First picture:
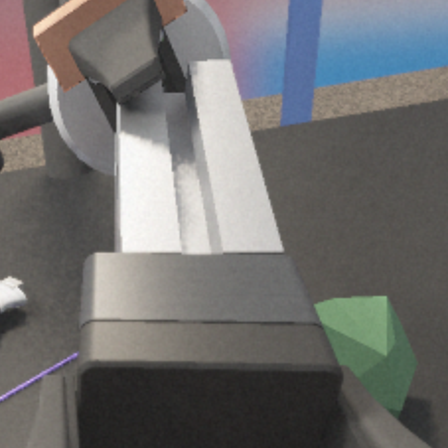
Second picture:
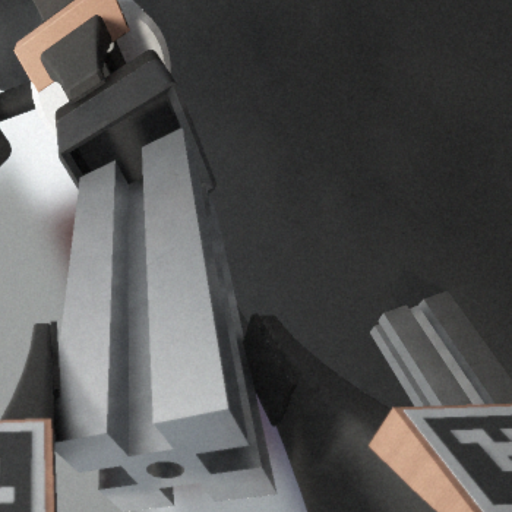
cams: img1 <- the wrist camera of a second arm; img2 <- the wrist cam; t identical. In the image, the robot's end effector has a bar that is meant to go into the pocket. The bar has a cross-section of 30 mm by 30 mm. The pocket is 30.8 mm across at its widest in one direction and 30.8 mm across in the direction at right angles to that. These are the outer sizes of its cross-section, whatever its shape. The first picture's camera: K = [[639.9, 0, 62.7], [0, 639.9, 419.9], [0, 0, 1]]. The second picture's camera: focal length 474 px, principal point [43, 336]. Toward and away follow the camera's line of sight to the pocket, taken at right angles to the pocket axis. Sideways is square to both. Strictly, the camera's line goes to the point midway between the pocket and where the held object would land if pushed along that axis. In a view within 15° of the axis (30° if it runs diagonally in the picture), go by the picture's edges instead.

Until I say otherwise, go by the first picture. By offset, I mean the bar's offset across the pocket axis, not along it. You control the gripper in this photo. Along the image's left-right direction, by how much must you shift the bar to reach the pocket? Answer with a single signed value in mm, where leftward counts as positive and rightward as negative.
+3 mm
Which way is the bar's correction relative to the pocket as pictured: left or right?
Left
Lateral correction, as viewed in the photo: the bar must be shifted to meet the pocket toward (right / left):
Left
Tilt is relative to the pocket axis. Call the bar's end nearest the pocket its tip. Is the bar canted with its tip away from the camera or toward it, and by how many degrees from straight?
Tip away from the camera, 8°
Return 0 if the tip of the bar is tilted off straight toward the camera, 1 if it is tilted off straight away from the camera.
1
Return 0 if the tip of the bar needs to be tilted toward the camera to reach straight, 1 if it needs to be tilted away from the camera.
0
